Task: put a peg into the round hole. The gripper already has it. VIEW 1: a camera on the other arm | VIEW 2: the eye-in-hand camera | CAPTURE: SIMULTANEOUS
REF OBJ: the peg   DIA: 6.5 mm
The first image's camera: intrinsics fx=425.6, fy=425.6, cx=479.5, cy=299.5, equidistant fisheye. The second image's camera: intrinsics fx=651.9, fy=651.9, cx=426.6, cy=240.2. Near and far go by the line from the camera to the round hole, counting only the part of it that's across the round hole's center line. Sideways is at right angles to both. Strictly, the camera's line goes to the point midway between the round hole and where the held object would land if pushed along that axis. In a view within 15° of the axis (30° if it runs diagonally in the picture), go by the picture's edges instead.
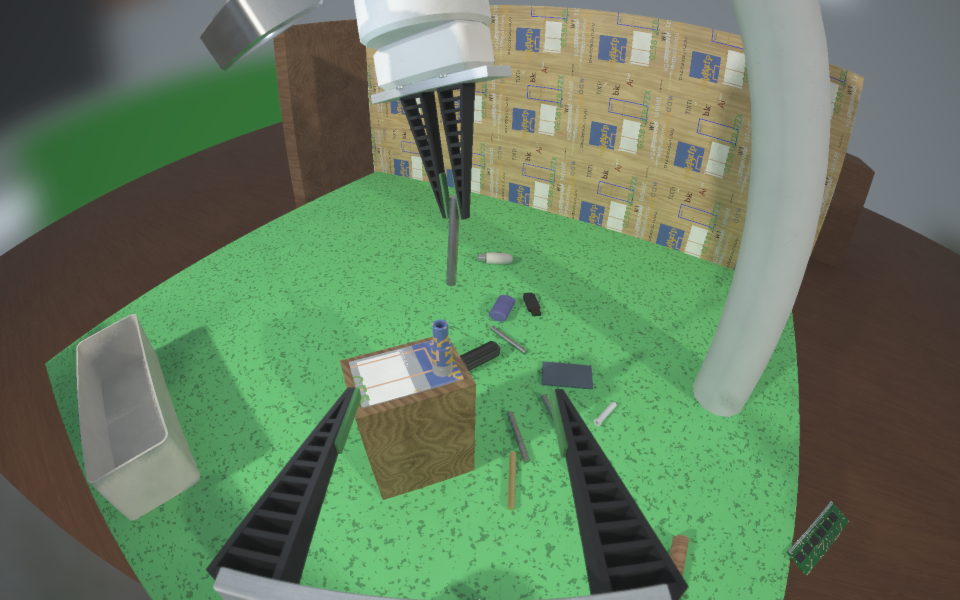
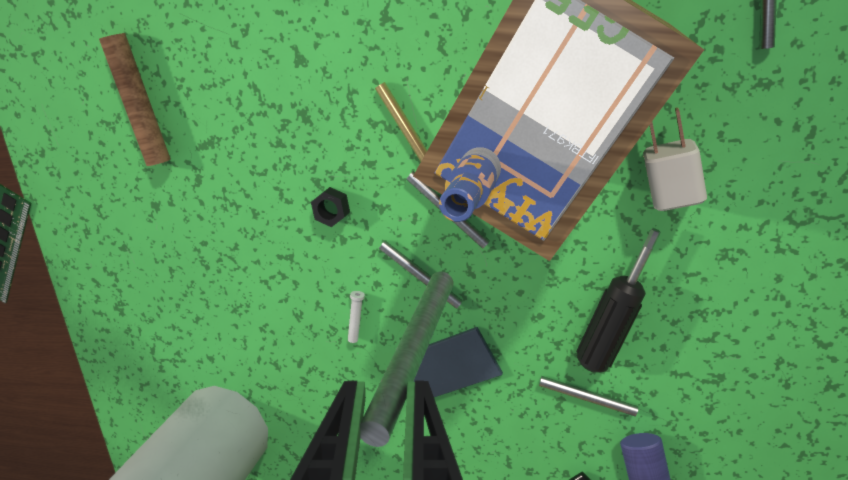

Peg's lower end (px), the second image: (441, 281)
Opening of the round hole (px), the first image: (440, 324)
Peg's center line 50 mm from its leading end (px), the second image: (387, 403)
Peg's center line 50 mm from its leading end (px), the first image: (454, 211)
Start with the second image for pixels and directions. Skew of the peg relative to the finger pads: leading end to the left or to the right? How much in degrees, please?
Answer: Right, 14 degrees
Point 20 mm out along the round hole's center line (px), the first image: (438, 299)
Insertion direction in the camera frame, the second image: [0.24, -0.37, 0.90]
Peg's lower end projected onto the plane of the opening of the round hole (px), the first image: (451, 313)
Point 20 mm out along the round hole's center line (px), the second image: (441, 229)
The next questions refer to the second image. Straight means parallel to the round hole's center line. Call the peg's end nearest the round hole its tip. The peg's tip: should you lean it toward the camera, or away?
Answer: away
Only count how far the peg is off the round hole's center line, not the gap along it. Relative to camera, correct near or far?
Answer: Near
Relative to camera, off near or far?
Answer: Far
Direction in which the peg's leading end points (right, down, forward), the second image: [0.24, -0.45, 0.86]
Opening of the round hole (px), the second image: (456, 205)
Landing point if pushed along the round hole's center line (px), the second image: (459, 248)
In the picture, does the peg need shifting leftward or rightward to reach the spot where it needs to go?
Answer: It needs shifting leftward.
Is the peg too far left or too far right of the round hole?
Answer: right
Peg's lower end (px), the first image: (451, 283)
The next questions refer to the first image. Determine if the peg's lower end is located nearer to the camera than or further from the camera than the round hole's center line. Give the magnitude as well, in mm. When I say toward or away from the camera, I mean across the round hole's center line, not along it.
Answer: Further, 11.0 mm
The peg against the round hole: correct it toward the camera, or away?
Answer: toward the camera
